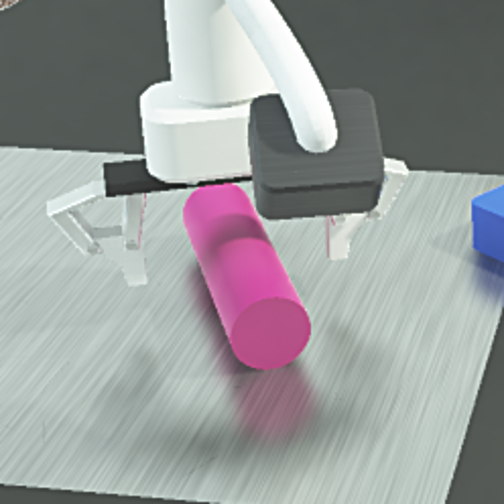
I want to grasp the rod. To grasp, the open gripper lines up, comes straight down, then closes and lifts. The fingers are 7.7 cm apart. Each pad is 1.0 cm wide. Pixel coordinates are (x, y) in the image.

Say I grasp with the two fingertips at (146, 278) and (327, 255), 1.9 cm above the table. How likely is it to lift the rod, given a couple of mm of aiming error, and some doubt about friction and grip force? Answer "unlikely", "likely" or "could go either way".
could go either way
